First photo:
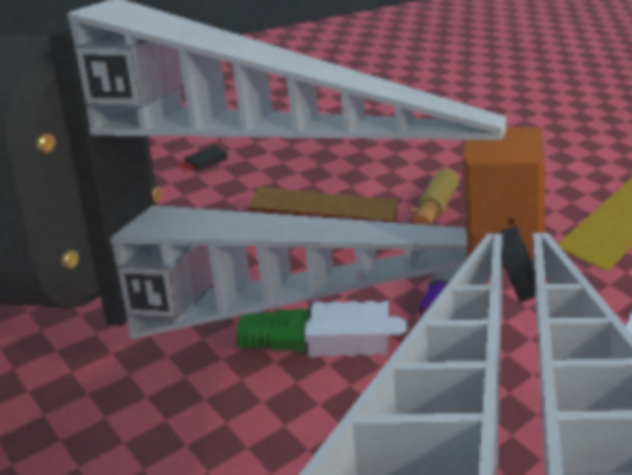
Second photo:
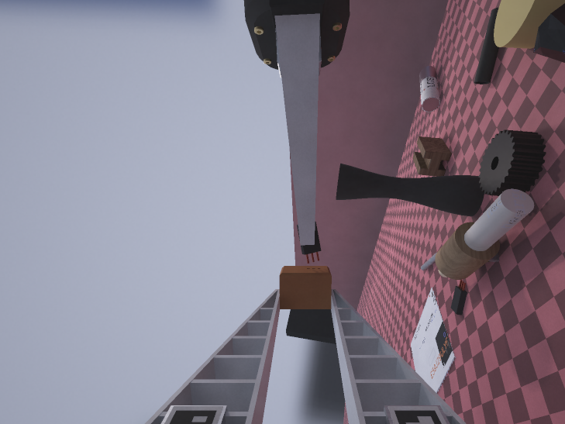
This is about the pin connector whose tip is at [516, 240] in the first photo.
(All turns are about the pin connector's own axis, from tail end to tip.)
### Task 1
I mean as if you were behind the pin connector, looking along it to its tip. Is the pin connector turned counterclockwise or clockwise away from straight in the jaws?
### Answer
Counterclockwise

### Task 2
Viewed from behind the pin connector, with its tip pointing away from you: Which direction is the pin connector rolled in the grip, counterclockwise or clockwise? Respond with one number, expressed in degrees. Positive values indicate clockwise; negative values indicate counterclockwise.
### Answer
-21

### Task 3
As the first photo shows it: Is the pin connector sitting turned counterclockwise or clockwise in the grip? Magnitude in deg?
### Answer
Counterclockwise, 21°

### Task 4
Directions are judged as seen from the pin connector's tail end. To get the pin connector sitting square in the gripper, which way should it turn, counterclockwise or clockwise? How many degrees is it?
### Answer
Clockwise, 21°
